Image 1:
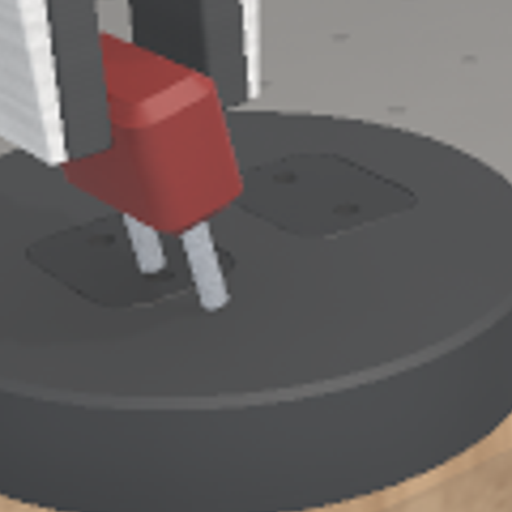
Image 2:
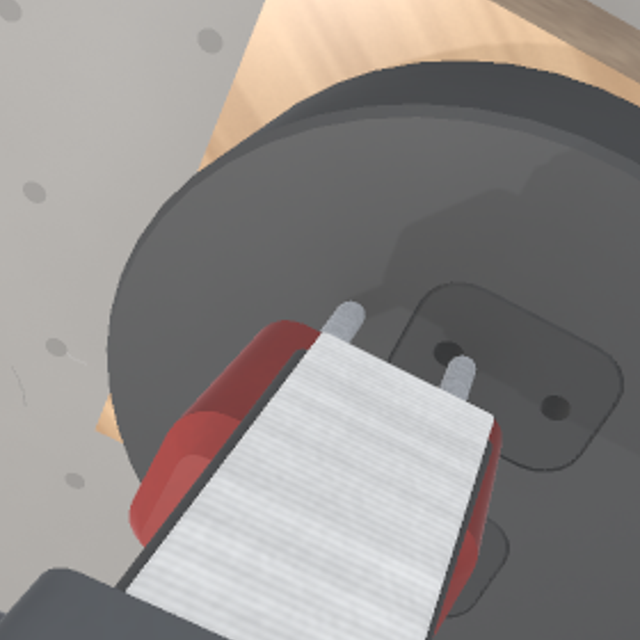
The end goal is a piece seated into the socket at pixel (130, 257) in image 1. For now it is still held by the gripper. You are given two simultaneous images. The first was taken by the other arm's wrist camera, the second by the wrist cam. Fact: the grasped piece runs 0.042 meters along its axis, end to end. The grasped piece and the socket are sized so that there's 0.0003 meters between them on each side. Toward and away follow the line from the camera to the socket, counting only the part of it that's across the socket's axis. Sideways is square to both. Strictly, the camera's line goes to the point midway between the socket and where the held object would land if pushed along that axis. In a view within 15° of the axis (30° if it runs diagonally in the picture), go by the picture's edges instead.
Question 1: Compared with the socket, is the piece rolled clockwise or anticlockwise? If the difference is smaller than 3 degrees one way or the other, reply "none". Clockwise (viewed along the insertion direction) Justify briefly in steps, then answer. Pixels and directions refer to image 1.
Across its leading end, its midline runs from (174, 290) to (193, 278)
Matched to the socket, that would run from (174, 290) to (193, 278)
So it's rolled about 0°
So: none

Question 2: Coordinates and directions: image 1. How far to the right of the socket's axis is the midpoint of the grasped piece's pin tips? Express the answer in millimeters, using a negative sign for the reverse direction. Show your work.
Leading end at (184, 284), socket at (130, 257)
Gap along the axis ≈ 0.7 mm
Pushed straight in, it lands at (184, 288)
Its miss has a component of 51.2 px to the right
Scale that way ≈ 5.84 px/mm
Offset = 51.2 / 5.84 = 8.8 mm
So: +8.8

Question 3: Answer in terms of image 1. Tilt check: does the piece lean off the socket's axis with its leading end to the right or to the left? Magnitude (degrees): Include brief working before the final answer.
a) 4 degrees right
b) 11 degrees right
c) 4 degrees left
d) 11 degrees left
Leading end at (184, 284)
30 mm back along its center line: (137, 132)
If it were straight, that would be at (170, 119)
The difference has a component of 34.6 px to the left
At about 6.24 px/mm, that's 34.6 / 6.24 = 5.5 mm
Its tail end leans asin(5.5 / 30) = 11° that way, so its leading end points to the right
So: b

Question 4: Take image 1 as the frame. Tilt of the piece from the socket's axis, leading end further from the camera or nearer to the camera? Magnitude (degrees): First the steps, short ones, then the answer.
If it were straight, the piece would be seen about 63° from end-on
It's seen about 59° from end-on
Its tail end leans 63 - 59 = 4° nearer to the camera, so its leading end points further from the camera
So: 4 degrees further

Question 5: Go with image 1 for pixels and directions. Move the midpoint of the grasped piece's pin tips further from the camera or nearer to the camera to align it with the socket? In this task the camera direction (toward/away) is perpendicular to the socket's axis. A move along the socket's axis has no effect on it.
further

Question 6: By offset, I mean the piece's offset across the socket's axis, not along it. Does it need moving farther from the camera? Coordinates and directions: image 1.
Yes.
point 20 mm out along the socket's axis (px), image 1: (120, 152)
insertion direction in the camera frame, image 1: [0.02, 0.89, 0.46]
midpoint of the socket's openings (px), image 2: (502, 381)
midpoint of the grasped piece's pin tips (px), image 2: (407, 340)
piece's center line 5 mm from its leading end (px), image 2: (398, 357)
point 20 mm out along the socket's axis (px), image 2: (464, 489)
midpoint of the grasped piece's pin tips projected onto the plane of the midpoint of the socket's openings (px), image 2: (409, 337)
